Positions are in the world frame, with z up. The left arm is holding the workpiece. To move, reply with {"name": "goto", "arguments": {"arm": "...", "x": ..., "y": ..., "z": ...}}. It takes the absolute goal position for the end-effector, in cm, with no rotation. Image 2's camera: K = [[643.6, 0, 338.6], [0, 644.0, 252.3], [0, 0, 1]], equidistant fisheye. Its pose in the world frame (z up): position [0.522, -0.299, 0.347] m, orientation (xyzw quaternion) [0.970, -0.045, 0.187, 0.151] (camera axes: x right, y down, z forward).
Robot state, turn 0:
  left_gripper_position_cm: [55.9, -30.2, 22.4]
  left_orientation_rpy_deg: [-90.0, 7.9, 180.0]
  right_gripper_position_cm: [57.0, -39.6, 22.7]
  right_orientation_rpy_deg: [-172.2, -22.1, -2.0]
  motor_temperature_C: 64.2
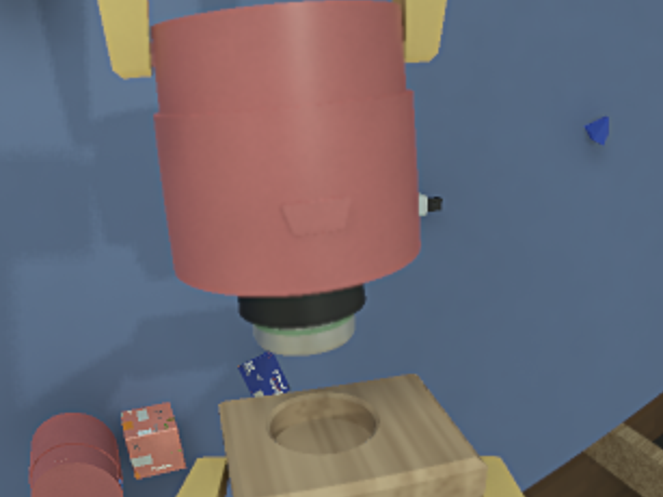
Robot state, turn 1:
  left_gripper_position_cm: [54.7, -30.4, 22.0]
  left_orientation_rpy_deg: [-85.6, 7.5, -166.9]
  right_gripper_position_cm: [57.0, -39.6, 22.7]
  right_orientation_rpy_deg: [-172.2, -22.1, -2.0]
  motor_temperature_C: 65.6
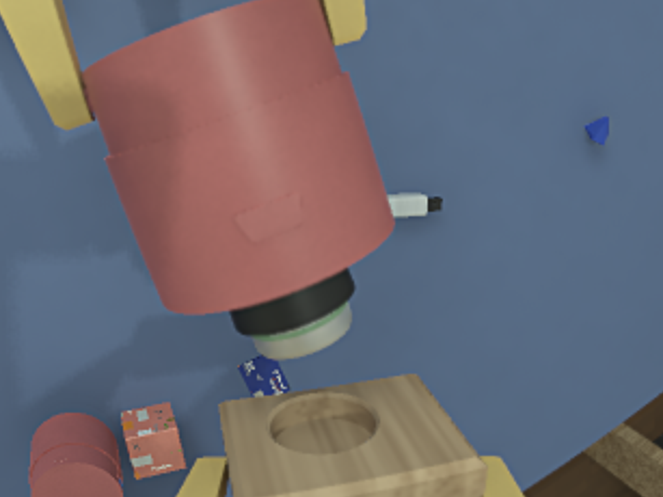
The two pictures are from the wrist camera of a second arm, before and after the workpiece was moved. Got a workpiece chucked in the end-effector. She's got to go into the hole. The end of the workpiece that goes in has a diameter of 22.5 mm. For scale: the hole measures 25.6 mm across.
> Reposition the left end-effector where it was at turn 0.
{"name": "goto", "arguments": {"arm": "left", "x": 55.9, "y": -30.2, "z": 22.4}}
